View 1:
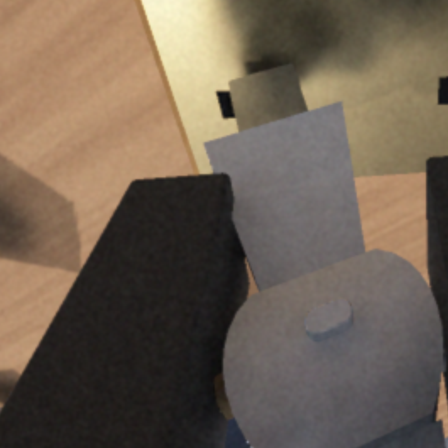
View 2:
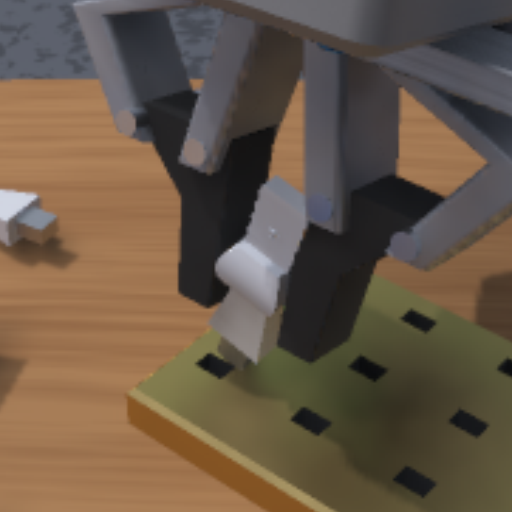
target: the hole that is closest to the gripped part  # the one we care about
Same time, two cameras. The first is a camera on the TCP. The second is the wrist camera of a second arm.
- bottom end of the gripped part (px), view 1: (263, 85)
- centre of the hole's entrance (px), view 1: (251, 103)
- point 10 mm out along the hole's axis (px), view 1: (239, 193)
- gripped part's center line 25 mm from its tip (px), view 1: (339, 368)
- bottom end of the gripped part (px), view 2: (235, 355)
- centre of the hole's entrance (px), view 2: (215, 365)
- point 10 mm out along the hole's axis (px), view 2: (215, 324)
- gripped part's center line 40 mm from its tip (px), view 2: (287, 210)
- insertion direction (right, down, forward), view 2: [0.05, 0.74, 0.67]
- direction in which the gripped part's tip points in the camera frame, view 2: [-0.13, 0.58, 0.81]
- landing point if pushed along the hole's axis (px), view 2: (235, 359)
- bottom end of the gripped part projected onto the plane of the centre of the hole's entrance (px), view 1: (264, 77)
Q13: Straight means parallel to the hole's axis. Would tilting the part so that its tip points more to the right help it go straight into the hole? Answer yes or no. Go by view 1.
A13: yes
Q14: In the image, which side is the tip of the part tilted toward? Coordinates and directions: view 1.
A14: Left
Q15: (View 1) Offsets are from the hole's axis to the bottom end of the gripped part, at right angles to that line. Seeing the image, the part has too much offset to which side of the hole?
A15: The right
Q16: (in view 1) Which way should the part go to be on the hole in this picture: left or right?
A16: left
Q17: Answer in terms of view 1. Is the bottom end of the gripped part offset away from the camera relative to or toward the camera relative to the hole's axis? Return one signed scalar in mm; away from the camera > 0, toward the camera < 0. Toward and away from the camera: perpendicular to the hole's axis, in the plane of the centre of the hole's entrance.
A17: -4.0
